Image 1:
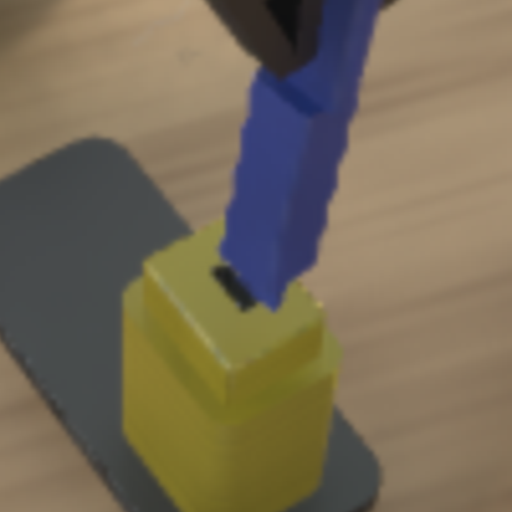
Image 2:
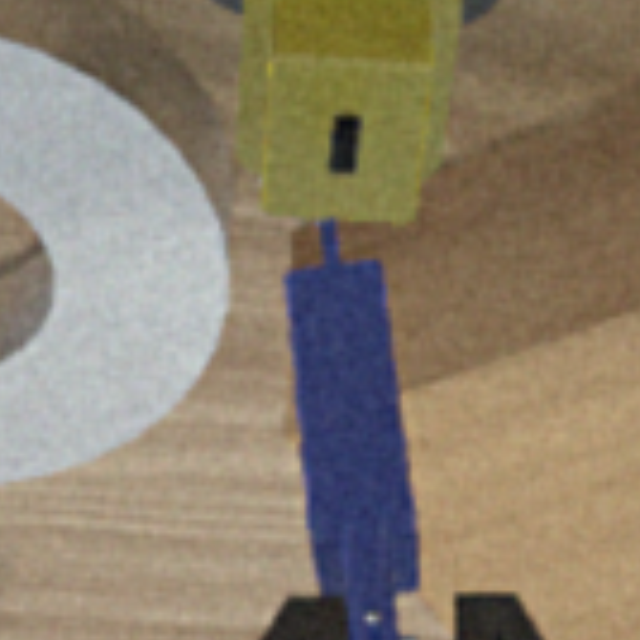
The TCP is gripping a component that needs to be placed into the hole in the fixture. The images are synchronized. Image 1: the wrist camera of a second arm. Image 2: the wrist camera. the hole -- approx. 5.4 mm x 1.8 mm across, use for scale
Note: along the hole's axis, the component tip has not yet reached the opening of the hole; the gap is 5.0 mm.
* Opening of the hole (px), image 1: [234, 286]
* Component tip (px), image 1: [259, 293]
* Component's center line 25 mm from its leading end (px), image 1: [302, 104]
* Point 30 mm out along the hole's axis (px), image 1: [252, 74]
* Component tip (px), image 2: [329, 242]
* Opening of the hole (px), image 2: [344, 145]
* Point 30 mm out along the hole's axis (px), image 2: [341, 479]
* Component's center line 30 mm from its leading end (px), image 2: [370, 593]
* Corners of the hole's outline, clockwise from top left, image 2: [334, 114], [360, 116], [354, 175], [329, 173]
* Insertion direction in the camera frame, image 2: [-0.02, -0.79, 0.61]
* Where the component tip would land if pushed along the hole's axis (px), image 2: [330, 192]
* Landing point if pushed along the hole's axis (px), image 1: [256, 324]

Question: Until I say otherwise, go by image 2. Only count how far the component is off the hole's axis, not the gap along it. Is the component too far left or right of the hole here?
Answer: left

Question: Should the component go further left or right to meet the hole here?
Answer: right

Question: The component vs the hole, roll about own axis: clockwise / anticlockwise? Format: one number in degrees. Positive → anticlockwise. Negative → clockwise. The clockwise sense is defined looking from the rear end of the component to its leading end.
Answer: 9.0

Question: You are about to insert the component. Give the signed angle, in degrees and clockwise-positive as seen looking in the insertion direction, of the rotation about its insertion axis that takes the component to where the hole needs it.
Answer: +9.0°

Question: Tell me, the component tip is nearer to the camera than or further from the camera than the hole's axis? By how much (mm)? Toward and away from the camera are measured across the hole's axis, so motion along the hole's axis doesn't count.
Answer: Further, 4.4 mm

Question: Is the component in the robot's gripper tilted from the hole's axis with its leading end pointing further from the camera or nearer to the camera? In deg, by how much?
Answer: Nearer, 0.5°

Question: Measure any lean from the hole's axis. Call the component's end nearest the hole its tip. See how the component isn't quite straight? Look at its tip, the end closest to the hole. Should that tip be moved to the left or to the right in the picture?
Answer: Right
